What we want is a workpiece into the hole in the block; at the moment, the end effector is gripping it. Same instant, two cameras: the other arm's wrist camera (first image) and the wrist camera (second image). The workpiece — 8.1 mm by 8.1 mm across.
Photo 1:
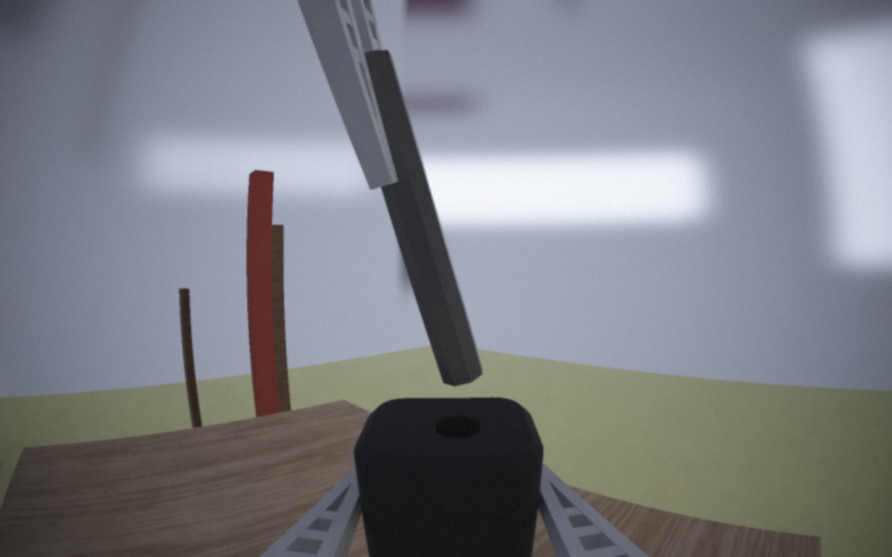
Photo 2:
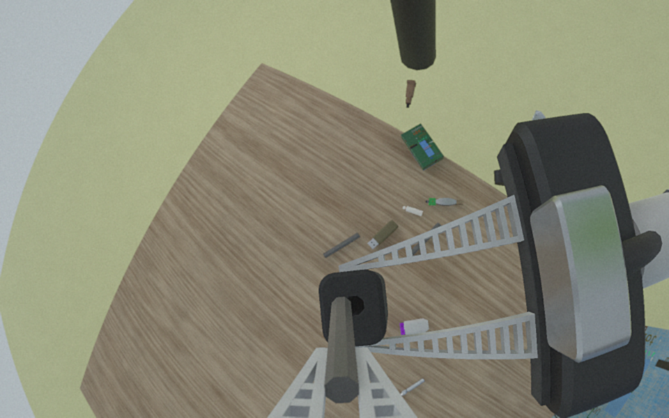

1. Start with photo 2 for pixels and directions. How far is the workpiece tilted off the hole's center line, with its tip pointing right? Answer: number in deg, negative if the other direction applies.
-9

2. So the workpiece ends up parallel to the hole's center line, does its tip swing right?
Yes

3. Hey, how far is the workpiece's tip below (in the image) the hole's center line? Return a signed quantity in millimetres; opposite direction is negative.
-0.8

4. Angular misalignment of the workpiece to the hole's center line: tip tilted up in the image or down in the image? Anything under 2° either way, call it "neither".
Up

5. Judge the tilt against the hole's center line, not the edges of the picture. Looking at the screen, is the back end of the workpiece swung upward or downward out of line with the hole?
downward

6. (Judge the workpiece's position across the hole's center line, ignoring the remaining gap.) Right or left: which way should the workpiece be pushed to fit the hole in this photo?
It should be pushed to the right.

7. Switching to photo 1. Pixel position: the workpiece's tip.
(462, 374)

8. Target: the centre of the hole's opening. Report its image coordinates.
(457, 425)

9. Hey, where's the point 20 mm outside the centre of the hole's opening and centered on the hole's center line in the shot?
(456, 329)

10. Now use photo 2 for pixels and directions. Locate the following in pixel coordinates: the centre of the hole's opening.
(354, 305)

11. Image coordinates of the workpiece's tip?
(341, 305)

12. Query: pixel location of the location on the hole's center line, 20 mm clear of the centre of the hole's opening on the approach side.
(347, 310)

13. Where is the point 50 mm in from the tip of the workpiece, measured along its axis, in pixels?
(341, 364)

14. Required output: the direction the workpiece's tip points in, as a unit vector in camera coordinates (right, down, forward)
[0.02, -0.02, 1.00]

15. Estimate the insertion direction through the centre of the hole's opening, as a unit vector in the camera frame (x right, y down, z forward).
[0.19, 0.22, 0.96]

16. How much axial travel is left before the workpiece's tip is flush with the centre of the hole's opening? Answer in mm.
9.5 mm

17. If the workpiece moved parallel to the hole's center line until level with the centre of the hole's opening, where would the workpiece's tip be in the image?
(344, 304)

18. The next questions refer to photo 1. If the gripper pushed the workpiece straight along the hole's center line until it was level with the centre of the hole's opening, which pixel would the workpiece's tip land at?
(463, 416)
